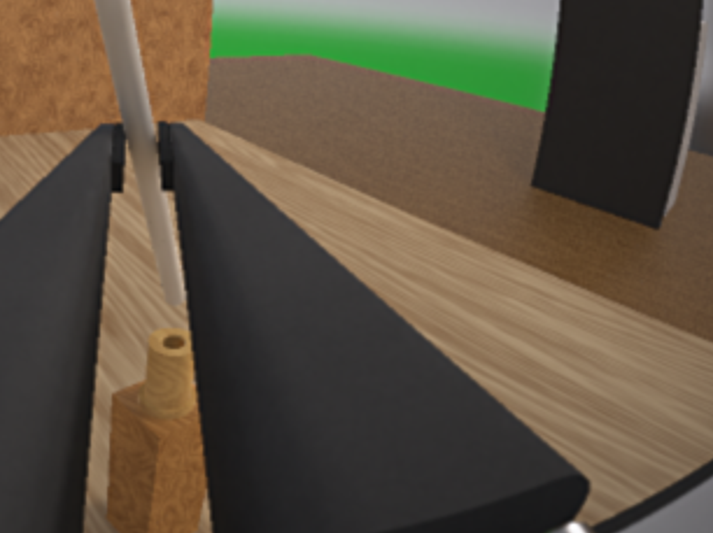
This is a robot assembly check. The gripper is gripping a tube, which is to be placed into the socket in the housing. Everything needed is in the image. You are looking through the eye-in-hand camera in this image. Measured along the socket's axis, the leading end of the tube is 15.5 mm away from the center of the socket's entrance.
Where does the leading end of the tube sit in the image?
(175, 296)

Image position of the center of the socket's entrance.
(173, 341)

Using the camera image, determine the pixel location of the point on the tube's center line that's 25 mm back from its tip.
(166, 255)

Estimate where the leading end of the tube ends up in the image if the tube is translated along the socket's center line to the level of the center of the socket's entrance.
(171, 334)

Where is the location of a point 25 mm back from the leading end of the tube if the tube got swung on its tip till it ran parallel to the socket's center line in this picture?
(181, 230)

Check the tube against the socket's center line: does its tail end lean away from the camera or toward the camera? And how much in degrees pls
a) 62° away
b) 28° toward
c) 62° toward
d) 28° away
b

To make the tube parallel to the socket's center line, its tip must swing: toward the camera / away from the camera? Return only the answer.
toward

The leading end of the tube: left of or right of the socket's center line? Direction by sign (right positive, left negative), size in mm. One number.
-0.8

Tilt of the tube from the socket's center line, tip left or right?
right
